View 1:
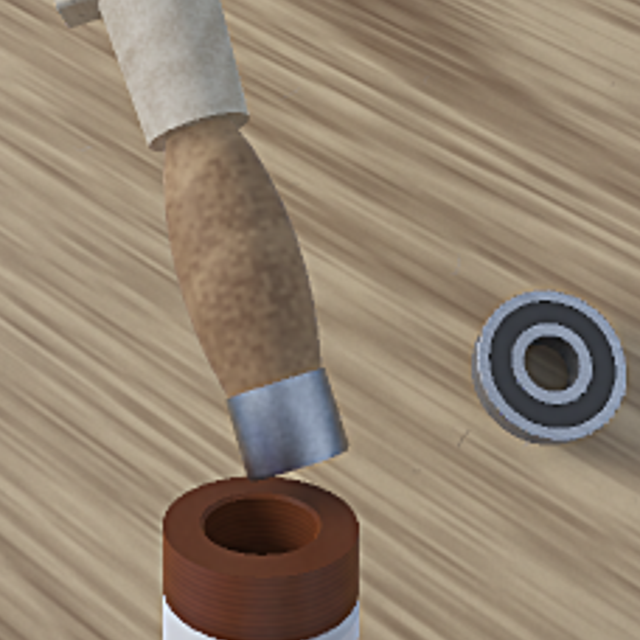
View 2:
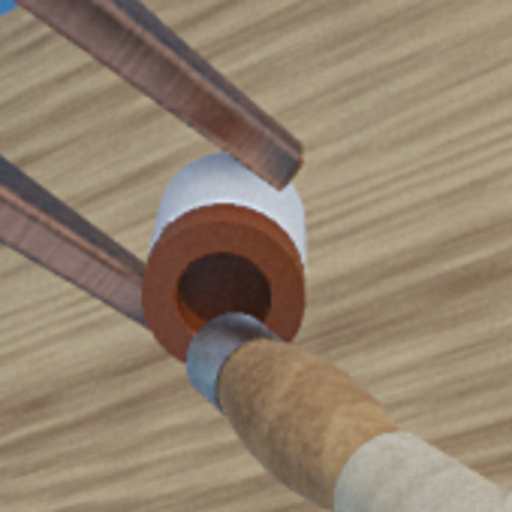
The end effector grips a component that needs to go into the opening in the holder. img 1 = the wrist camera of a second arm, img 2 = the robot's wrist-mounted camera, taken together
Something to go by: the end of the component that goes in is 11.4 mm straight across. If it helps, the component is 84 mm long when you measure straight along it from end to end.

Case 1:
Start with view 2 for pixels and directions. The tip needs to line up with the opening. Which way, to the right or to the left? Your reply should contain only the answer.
left
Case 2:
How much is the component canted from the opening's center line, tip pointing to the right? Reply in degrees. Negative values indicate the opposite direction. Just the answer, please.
-28
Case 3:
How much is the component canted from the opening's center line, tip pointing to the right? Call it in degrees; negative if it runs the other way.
-28
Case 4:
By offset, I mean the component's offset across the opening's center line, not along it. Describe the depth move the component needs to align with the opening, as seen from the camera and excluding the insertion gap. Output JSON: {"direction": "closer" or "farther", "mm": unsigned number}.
{"direction": "closer", "mm": 6}
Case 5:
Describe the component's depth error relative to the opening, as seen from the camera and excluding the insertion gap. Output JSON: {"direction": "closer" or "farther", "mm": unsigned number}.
{"direction": "farther", "mm": 6}
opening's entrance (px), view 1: (260, 522)
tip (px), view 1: (299, 465)
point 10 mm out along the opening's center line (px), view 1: (260, 426)
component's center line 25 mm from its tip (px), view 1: (231, 238)
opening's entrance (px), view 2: (223, 299)
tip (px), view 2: (226, 355)
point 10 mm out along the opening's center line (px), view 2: (220, 332)
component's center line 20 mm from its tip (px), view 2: (303, 419)
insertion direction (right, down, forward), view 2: [-0.06, -0.49, 0.87]
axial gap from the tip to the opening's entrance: 4 mm
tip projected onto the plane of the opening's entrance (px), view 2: (227, 341)
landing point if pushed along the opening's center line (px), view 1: (299, 504)
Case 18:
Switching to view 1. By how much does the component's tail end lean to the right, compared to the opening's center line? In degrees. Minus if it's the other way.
-18
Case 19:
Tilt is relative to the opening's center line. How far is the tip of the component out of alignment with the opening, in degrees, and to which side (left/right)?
18 degrees, right
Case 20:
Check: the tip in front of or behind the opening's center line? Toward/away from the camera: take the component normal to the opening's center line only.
behind
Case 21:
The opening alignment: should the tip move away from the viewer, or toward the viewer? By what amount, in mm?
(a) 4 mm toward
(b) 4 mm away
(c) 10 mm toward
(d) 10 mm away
a
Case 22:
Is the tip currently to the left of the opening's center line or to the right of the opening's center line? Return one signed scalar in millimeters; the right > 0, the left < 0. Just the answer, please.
+4
